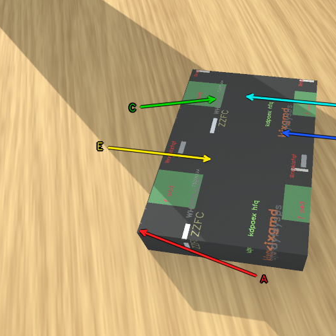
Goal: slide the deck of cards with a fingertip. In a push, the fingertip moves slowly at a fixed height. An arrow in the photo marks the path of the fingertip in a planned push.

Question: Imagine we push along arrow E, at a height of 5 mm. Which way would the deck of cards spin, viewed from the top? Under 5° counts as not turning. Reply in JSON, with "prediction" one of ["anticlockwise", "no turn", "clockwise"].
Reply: {"prediction": "no turn"}
